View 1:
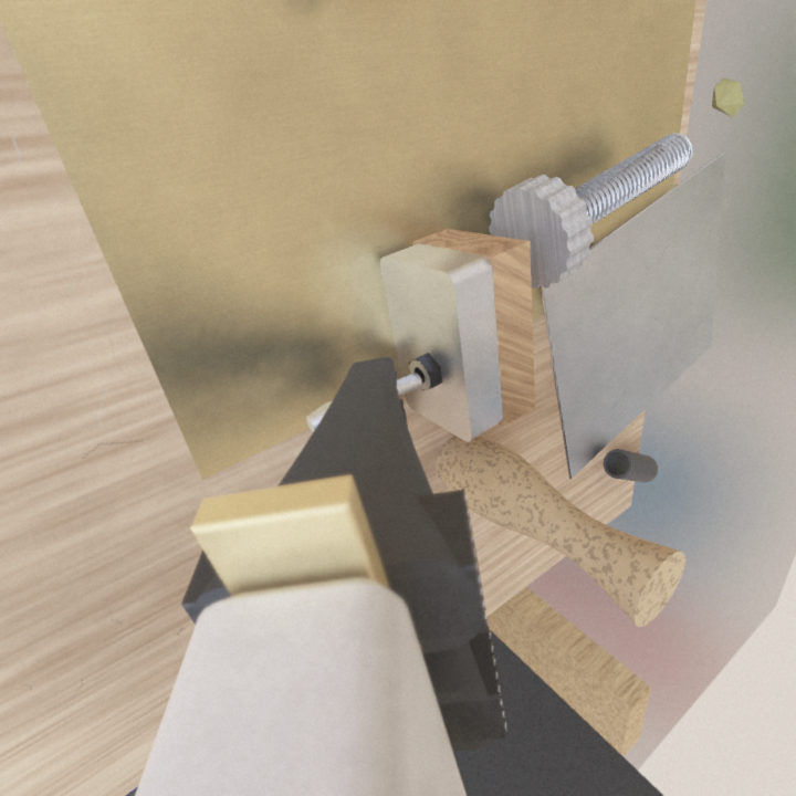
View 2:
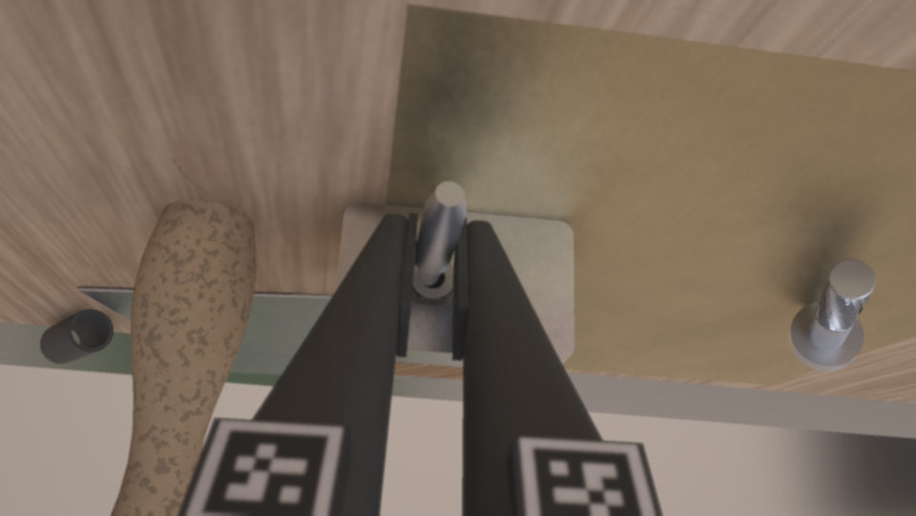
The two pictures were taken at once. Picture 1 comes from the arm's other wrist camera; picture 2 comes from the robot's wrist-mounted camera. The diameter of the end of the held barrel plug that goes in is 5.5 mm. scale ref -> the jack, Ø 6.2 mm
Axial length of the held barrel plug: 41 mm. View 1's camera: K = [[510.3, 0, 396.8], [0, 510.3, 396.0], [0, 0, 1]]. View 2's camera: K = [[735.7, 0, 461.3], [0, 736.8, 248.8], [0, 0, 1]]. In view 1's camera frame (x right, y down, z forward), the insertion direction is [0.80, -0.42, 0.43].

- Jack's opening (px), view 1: (419, 375)
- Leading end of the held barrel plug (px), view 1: (419, 379)
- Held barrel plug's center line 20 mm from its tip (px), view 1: (369, 400)
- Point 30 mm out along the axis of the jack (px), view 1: (346, 412)
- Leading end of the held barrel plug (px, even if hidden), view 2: (427, 276)
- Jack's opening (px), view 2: (433, 277)
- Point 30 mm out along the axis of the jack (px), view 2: (444, 232)
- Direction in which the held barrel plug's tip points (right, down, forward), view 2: [-0.15, 0.44, 0.89]
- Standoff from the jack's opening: 0.4 mm
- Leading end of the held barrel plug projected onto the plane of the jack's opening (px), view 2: (427, 276)
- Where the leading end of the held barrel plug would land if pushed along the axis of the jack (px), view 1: (420, 378)
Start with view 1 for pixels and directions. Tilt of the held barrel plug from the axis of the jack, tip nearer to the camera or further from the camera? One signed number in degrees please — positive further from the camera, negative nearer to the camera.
-4
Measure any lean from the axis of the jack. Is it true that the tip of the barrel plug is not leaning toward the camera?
No
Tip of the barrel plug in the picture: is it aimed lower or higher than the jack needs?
lower
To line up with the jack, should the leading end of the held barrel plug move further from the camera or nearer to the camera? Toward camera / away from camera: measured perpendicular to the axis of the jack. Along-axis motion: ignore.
Nearer
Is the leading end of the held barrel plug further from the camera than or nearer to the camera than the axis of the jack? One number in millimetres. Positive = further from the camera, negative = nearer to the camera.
0.8
